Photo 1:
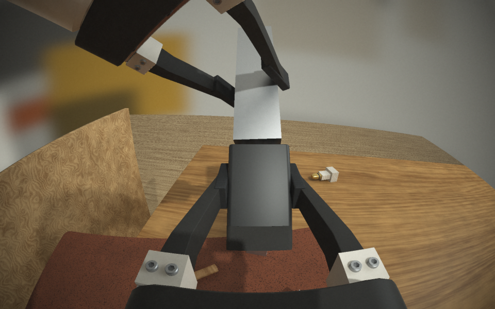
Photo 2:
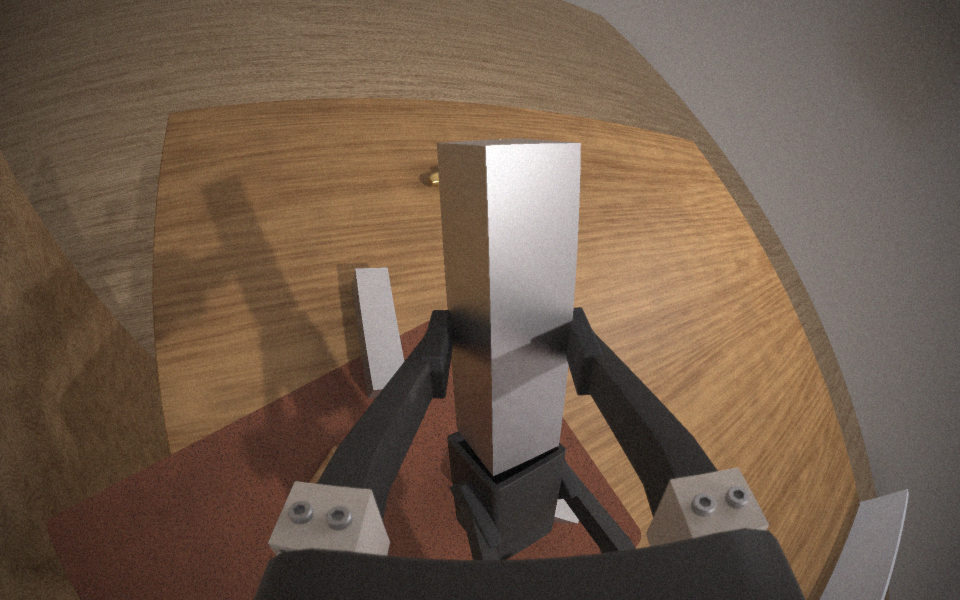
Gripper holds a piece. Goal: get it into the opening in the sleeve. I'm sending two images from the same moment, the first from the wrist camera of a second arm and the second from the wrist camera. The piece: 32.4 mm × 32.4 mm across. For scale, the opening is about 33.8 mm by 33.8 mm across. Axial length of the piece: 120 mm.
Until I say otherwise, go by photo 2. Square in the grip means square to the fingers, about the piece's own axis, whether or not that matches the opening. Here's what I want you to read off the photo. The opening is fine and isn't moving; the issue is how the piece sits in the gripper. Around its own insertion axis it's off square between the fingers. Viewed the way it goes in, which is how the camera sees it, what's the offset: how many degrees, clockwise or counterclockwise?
30 degrees counterclockwise
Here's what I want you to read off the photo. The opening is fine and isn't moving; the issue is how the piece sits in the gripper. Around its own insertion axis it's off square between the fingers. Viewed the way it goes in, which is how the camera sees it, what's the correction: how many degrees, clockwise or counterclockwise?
30 degrees clockwise
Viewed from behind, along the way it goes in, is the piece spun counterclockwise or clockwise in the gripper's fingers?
counterclockwise
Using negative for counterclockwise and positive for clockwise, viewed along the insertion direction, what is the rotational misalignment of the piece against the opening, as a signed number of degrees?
+5°
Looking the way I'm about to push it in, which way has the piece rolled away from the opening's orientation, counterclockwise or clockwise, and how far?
Clockwise, 5°.
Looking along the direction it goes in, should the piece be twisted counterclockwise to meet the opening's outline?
Yes.
